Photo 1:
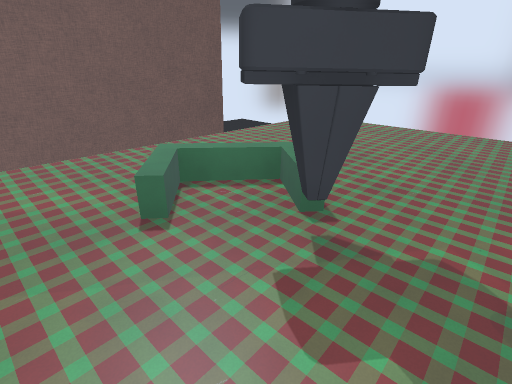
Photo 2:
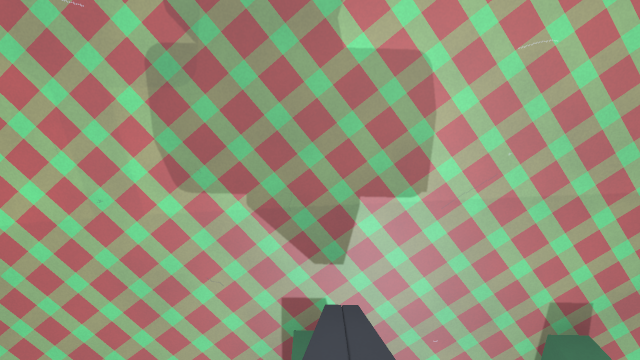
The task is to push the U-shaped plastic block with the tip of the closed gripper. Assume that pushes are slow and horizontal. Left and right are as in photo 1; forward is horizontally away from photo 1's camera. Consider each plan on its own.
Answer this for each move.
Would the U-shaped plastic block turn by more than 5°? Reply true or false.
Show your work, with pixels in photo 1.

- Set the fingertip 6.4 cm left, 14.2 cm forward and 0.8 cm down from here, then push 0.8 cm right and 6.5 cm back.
Center of mass: (231, 168)
Path: (227, 148) to (230, 167)
Looking along the push, its line passes 0.1 cm right of the center of mass.
That leaves almost no lever to turn it.
Answer: false

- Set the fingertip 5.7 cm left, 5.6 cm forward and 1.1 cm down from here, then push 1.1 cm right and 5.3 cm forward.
Center of mass: (231, 168)
Path: (227, 179) to (243, 160)
Looking along the push, its line passes 0.2 cm right of the center of mass.
That leaves almost no lever to turn it.
Answer: false
